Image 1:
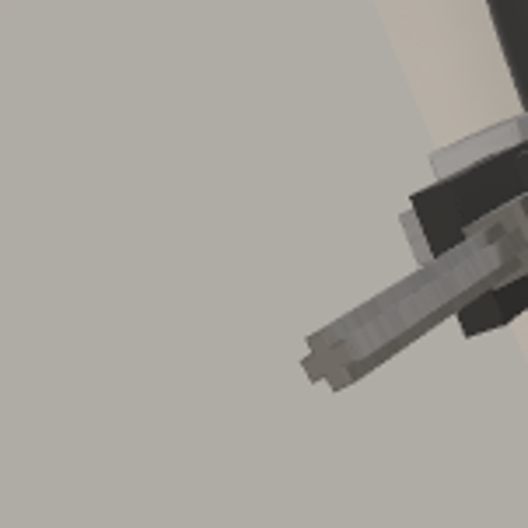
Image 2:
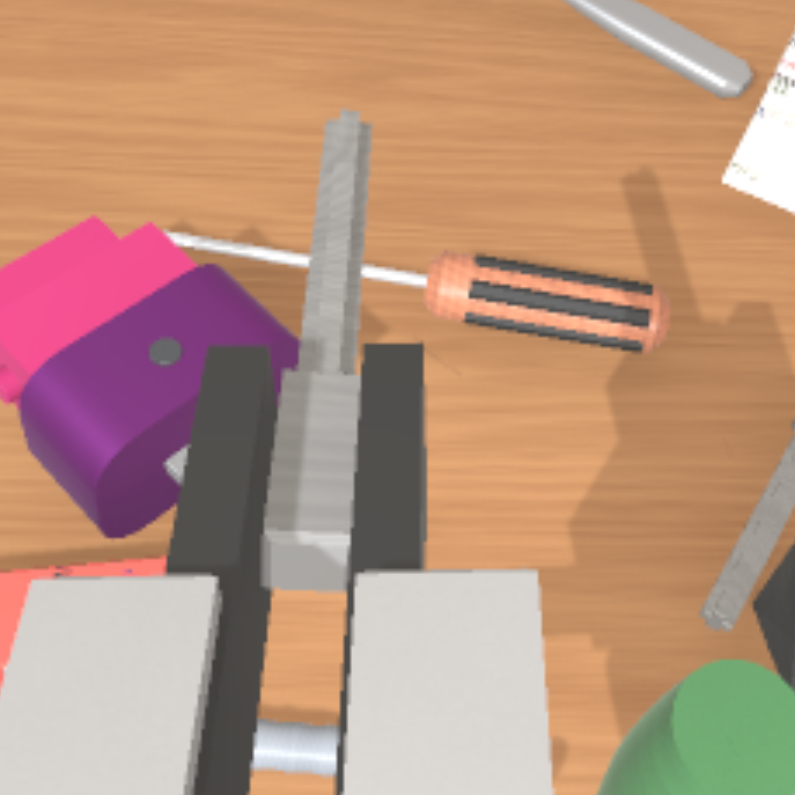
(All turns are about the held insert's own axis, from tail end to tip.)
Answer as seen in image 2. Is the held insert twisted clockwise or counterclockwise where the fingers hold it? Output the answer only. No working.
clockwise
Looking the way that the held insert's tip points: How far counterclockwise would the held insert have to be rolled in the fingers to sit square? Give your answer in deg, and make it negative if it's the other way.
7
